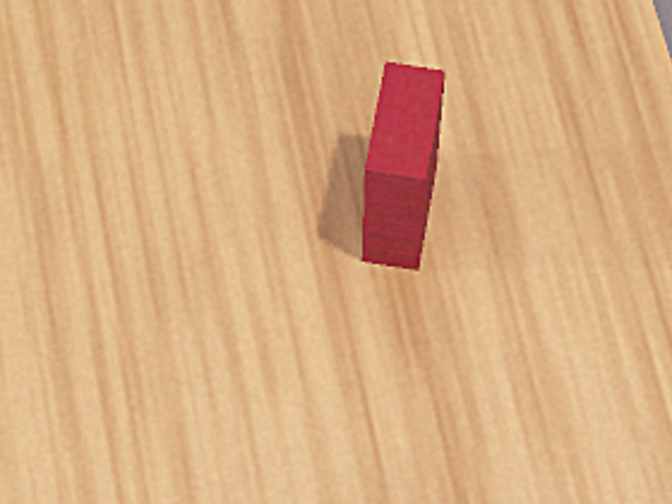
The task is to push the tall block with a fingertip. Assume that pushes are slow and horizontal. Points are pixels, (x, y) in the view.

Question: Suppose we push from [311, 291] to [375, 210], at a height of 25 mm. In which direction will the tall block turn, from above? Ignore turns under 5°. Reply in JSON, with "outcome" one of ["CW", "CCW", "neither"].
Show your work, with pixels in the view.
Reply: In the view, it goes mostly up.
The center of mass is at [402, 168]. Projected to the push's height, it's at [401, 176].
The push's line passes through the center of mass.
Pushing up, through the center of mass, slides it with almost no turn.
Answer: {"outcome": "neither"}
